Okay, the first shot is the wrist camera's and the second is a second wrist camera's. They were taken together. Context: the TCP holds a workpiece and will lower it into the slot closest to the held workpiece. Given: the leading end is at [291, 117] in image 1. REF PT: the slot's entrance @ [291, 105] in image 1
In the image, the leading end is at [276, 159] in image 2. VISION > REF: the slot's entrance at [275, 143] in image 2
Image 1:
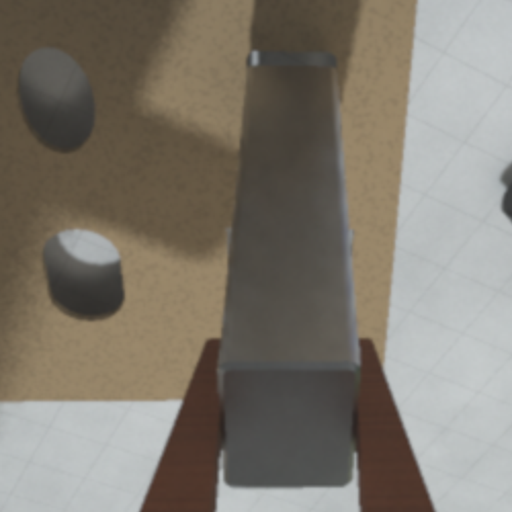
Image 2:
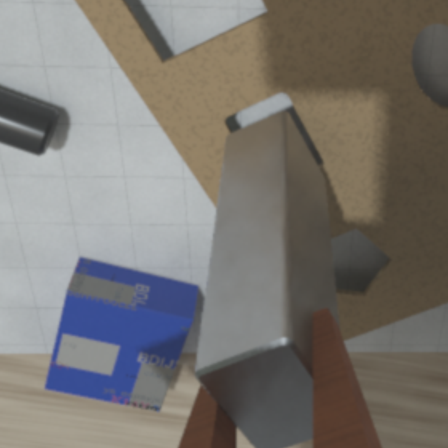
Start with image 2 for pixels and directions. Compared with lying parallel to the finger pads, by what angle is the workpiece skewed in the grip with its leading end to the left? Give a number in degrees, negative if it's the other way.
0
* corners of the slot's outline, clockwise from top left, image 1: [245, 50], [337, 52], [333, 156], [248, 155]
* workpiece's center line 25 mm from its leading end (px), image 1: [291, 182]
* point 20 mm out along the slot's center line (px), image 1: [290, 154]
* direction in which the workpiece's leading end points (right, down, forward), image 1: [-0.05, -0.56, 0.82]
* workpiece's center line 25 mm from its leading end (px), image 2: [276, 209]
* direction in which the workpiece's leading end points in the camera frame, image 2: [-0.05, -0.56, 0.83]
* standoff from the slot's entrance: 7.2 mm
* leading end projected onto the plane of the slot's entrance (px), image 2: [276, 146]
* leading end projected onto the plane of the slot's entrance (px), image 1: [291, 101]
